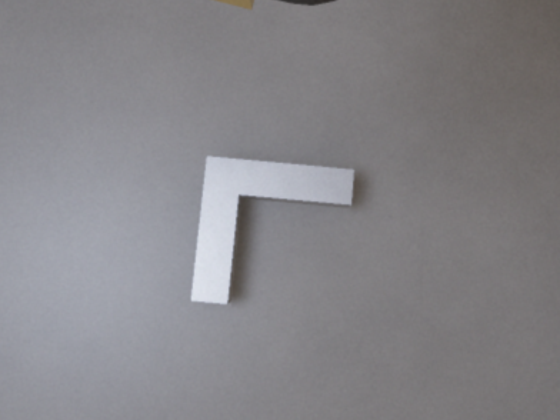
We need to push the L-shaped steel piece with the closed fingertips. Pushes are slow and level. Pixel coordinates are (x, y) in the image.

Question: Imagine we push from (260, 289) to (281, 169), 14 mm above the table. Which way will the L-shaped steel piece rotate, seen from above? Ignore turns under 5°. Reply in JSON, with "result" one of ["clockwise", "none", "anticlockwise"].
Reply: {"result": "anticlockwise"}

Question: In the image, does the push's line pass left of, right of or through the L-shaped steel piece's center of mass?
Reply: Right of it

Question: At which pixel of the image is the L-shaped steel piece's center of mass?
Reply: (253, 210)
